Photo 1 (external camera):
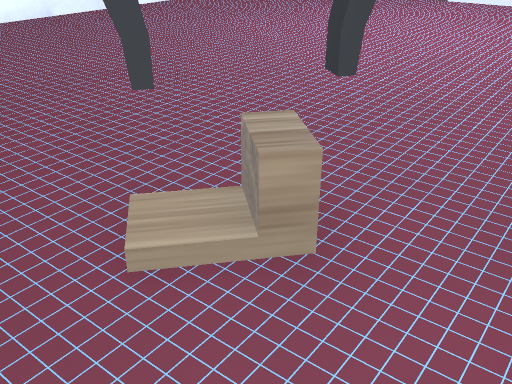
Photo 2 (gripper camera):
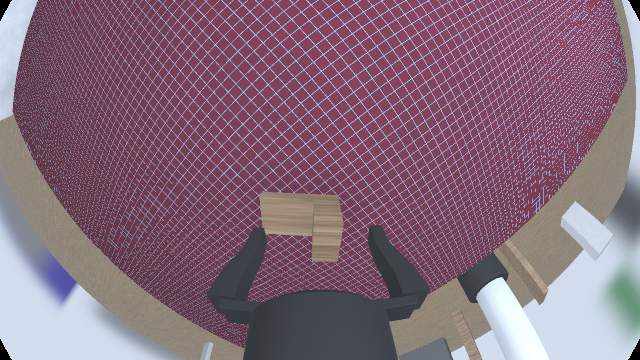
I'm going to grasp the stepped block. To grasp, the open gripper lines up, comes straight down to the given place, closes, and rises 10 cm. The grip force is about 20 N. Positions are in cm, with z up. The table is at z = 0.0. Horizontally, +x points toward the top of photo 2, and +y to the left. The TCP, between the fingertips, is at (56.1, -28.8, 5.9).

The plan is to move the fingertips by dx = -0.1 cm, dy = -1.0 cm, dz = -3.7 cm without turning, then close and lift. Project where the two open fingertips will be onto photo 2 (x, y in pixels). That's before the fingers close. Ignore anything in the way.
(284, 207) and (370, 205)

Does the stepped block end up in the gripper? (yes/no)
yes

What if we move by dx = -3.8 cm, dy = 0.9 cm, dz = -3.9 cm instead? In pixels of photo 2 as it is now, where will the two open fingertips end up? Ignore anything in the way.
(269, 239) and (346, 238)

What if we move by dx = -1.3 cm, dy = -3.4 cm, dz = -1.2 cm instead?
(313, 238) and (403, 233)

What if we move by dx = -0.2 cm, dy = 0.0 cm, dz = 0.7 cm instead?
(264, 243) and (370, 241)
